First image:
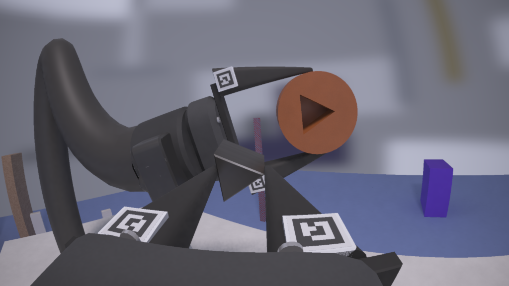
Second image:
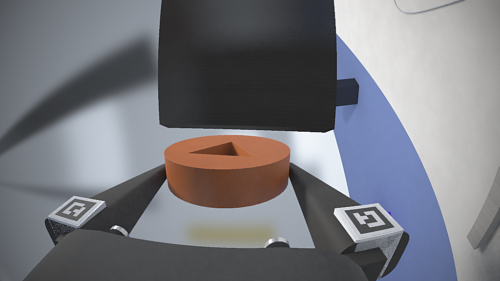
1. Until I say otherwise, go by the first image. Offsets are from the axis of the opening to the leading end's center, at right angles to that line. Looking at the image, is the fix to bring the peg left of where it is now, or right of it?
The fix is to bring it right.
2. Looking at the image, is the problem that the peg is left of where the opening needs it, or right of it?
It's left of it.
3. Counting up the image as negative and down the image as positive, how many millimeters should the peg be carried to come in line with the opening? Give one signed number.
-30.0 mm
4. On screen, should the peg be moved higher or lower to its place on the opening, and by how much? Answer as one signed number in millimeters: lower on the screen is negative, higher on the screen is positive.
+30.0 mm
